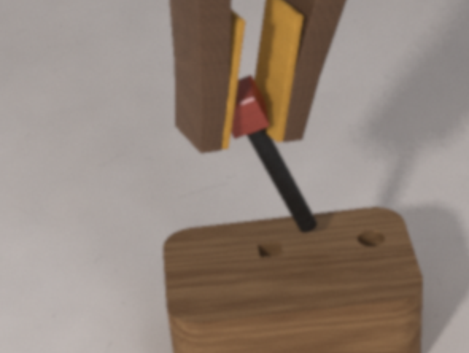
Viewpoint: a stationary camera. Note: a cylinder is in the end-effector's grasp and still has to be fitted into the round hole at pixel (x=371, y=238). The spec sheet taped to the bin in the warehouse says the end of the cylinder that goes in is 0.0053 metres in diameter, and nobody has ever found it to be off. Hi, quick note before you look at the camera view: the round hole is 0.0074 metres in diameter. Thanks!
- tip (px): x=308, y=225
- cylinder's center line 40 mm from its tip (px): x=253, y=125
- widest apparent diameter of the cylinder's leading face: 20 px
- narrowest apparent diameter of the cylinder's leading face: 14 px
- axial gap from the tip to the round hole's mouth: 4.4 mm
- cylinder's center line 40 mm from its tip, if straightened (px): x=302, y=96
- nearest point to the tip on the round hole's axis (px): x=370, y=225
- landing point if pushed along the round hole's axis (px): x=308, y=238
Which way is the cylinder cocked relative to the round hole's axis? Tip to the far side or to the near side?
far side
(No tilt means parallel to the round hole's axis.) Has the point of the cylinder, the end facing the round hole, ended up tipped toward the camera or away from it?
Away from it
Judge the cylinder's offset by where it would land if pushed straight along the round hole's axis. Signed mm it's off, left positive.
17.0 mm
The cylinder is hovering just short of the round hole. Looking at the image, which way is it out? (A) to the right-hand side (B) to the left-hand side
B
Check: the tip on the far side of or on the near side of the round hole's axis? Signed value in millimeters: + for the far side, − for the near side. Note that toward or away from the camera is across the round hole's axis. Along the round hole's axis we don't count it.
1.0
